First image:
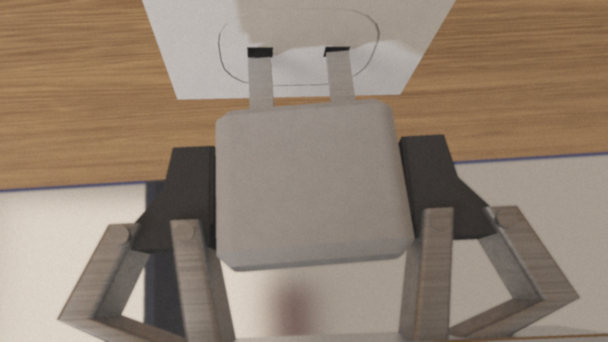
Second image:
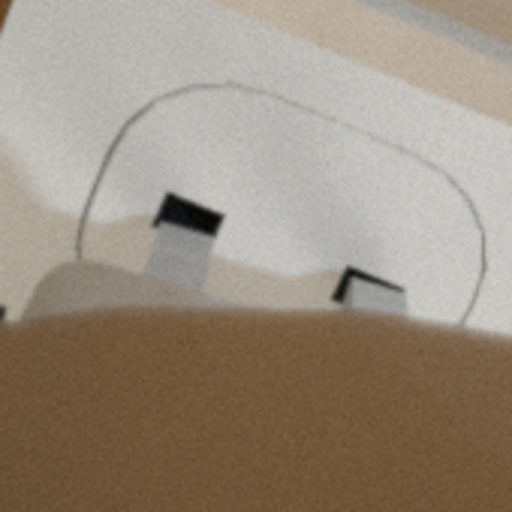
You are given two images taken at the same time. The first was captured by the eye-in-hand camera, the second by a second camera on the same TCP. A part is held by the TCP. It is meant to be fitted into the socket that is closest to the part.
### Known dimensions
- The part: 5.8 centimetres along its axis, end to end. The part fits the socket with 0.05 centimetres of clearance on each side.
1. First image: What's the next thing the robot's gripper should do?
Roll the part 7° clockwise, as seen from its rear end. Then guide it straight in.

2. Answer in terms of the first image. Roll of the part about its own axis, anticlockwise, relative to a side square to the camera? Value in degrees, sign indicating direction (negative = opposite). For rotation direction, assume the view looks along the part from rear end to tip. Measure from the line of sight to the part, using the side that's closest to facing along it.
-1
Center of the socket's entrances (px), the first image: (298, 52)
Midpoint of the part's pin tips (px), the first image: (298, 57)
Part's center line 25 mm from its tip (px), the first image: (305, 137)
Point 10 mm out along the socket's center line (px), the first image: (301, 82)
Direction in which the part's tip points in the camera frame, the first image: [-0.08, -0.93, 0.35]
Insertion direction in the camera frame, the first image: [-0.08, -0.93, 0.35]
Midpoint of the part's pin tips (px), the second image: (278, 270)
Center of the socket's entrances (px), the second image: (278, 257)
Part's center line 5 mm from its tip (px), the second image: (276, 295)
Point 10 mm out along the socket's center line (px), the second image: (272, 307)
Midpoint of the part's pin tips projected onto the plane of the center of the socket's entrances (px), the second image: (279, 260)
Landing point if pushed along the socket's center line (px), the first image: (297, 51)
